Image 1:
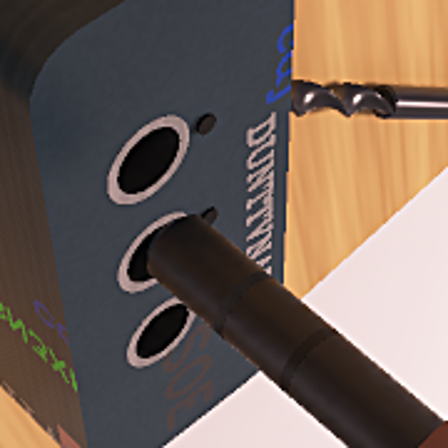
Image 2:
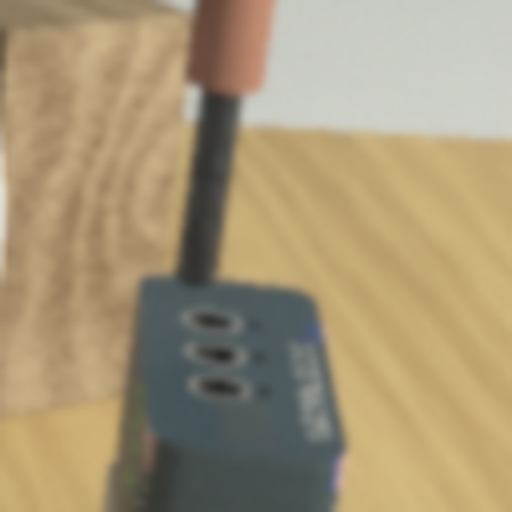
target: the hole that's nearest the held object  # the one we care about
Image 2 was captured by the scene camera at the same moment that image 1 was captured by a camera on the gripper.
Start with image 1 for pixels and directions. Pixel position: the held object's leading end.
x=169, y=240

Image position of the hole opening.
x=148, y=160

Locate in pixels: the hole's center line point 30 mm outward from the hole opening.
x=405, y=387

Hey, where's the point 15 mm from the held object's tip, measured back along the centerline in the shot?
x=295, y=348

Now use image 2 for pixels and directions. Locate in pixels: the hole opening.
x=211, y=321

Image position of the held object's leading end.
x=194, y=282

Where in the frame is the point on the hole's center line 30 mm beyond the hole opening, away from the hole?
x=239, y=127

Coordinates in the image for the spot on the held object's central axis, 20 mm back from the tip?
x=213, y=150

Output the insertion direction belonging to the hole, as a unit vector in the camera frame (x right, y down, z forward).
[-0.10, 0.94, 0.33]

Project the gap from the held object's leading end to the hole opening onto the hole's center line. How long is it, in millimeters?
6.3 mm

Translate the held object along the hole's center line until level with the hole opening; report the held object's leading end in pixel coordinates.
x=189, y=323

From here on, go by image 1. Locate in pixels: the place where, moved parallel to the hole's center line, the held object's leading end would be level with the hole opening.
x=118, y=194

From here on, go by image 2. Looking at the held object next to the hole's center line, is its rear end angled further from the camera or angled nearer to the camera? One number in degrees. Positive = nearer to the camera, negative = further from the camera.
-3

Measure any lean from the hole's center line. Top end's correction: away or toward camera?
toward

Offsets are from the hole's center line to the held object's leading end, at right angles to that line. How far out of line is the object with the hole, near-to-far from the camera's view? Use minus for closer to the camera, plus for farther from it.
-2.0 mm

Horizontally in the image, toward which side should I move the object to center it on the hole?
The right.

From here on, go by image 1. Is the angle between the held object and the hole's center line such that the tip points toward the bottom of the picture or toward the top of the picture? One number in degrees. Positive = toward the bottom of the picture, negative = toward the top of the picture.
1
